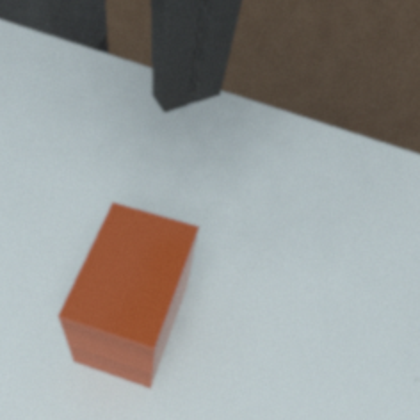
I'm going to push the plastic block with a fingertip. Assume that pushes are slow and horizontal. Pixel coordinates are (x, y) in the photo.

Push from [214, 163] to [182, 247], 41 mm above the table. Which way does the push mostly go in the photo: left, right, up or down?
down

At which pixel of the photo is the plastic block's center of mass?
[132, 298]

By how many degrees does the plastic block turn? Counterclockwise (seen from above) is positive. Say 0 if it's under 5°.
-10
